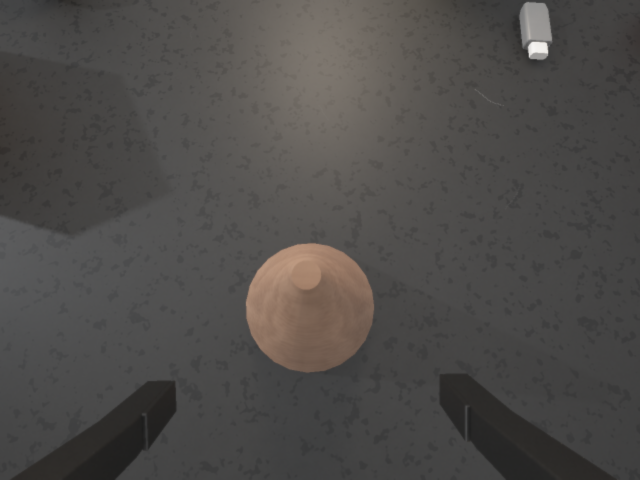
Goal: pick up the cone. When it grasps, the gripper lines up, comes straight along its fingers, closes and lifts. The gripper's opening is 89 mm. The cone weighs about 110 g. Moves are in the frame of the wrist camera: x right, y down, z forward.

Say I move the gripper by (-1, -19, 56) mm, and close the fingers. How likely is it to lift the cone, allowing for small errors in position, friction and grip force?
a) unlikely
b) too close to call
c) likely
b
